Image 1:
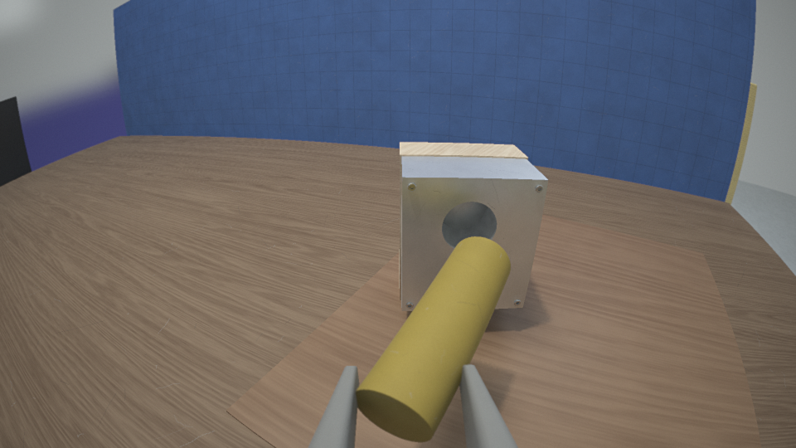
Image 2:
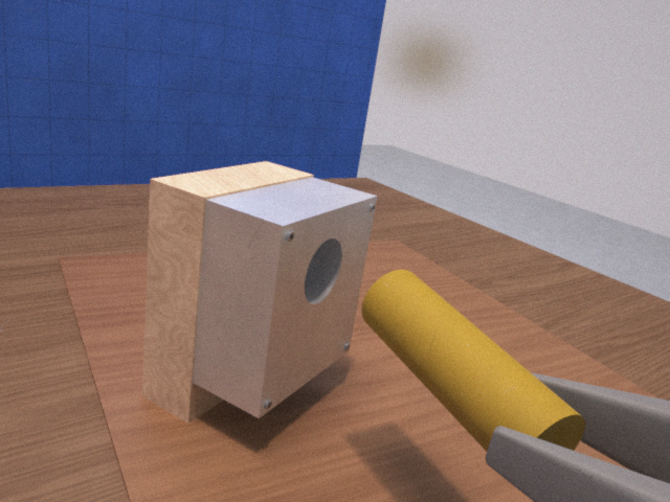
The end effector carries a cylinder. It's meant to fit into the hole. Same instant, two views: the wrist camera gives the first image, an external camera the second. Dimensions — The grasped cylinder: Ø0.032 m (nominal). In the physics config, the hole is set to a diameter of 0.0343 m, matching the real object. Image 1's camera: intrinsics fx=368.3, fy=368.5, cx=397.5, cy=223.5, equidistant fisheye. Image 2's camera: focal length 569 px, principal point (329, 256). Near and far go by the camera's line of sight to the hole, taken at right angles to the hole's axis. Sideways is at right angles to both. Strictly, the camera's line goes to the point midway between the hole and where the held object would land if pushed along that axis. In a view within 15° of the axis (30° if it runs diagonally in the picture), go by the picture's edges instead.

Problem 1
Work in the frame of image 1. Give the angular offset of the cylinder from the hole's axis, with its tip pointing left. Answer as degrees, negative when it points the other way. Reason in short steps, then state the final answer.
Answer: Tip at (481, 262)
50 mm back along its center line: (445, 329)
If it were straight, that would be at (503, 327)
The difference has a component of 56.6 px left
At about 2.37 px/mm, that's 56.6 / 2.37 = 23.9 mm
Its rear end leans asin(23.9 / 50) = 29° that way, so its tip points right
So: -29

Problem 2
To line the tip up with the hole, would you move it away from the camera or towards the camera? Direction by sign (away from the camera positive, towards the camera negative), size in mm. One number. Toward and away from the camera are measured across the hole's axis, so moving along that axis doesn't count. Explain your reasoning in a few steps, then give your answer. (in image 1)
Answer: Image 1: tip at (481, 262), hole at (469, 227)
Image 2: tip at (390, 299), hole at (324, 271)
Let g be the gap along the axis, d the offset away from image 1's camera, and s the offset to the right in image 1
s ≈ -0.6 mm
In image 1 it looks 19.4 mm out along the axis: 0.49 g + 0.87 d = 19.4
In image 2 it looks 33.7 mm out along the axis: 0.9 g + 0.33 d + 0.3 s = 33.7
Solving: g = 37.1 mm, d = 1.4 mm
So: -1.4
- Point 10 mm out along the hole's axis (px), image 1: (472, 235)
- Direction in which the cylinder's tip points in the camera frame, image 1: [0.47, -0.49, 0.73]
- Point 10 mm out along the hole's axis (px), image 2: (341, 277)
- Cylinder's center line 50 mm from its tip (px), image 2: (460, 365)
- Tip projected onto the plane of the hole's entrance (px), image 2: (323, 274)
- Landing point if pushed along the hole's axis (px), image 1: (469, 229)

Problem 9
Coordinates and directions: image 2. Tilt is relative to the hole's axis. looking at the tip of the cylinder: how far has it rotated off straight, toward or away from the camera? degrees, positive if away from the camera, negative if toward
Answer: +23°

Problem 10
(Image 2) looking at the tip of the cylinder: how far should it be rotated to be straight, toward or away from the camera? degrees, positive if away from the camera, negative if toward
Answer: -23°
